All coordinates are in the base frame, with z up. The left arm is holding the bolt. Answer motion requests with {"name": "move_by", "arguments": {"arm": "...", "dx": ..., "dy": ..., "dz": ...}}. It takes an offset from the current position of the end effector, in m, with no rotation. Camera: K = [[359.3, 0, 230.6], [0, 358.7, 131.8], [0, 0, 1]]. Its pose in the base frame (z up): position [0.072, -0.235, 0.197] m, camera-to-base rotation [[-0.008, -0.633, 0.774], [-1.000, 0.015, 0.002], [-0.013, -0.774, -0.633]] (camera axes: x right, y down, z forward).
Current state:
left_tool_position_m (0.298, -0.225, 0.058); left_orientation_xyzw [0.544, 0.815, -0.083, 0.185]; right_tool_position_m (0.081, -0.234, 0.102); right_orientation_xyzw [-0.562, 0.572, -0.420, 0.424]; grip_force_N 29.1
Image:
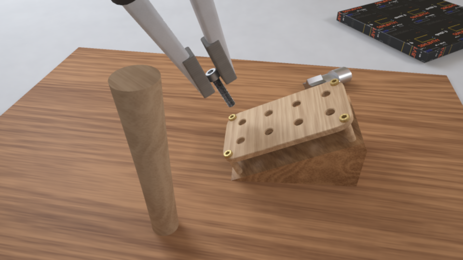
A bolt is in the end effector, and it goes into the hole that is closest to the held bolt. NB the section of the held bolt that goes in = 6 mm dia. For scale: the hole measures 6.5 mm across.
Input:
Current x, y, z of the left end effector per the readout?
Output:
(0.298, -0.225, 0.058)

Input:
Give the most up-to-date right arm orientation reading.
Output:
[-0.562, 0.572, -0.420, 0.424]

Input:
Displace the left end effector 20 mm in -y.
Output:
{"name": "move_by", "arguments": {"arm": "left", "dx": 0.000, "dy": -0.020, "dz": 0.000}}
